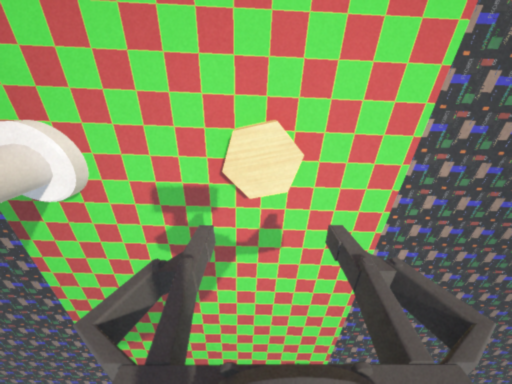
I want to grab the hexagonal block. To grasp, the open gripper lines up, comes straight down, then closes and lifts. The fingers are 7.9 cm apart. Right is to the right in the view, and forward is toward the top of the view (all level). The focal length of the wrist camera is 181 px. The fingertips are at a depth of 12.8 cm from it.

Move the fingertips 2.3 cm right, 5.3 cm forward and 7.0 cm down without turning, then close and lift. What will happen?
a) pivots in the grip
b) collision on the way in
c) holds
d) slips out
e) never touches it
e

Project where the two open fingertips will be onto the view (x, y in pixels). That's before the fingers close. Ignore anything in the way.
(249, 140) and (333, 140)

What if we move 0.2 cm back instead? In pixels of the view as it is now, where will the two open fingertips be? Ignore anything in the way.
(215, 235) and (326, 235)

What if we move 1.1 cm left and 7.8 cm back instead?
(211, 303) and (299, 303)

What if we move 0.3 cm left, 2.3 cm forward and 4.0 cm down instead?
(218, 182) and (310, 182)

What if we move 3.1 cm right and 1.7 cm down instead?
(257, 220) and (357, 219)
